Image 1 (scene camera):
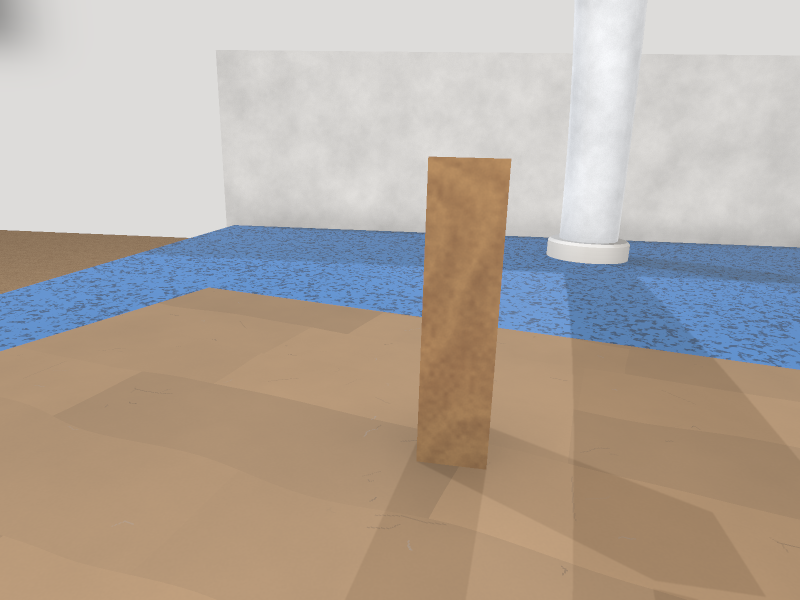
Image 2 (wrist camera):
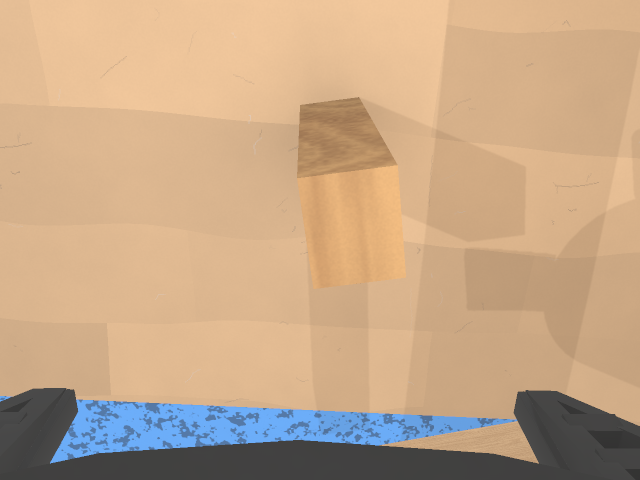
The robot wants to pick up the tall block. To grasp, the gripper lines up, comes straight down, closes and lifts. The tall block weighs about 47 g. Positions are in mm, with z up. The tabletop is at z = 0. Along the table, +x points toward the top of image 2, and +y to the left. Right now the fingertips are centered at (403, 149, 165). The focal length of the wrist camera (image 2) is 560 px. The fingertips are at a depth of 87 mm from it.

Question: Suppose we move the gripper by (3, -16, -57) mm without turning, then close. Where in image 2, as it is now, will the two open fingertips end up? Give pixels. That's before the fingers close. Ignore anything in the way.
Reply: (226, 235) and (500, 239)

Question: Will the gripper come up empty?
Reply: Yes
